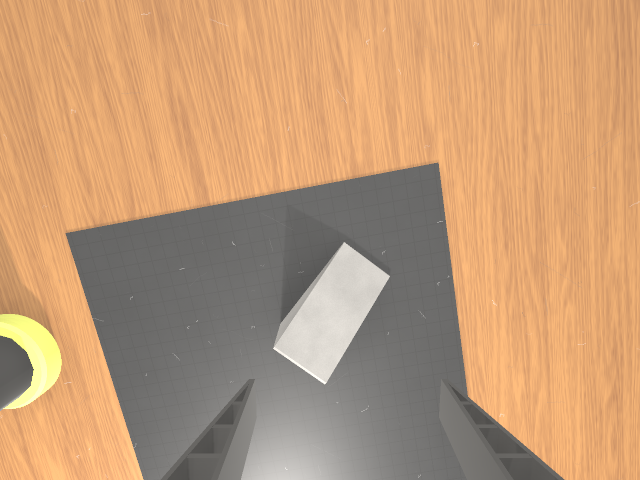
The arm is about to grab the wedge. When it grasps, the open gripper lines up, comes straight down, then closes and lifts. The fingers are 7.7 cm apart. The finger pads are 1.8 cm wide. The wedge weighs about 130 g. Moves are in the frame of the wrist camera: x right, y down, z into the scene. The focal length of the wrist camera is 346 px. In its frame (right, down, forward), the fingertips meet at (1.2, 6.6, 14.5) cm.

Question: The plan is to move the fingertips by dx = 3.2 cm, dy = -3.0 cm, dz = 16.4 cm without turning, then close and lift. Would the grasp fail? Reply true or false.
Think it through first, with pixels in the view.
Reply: Open fingertips: (326, 280) and (412, 280)
Their height above the table: 1.7 cm
Way in: a finger hits the wedge at (323, 292).
Answer: true
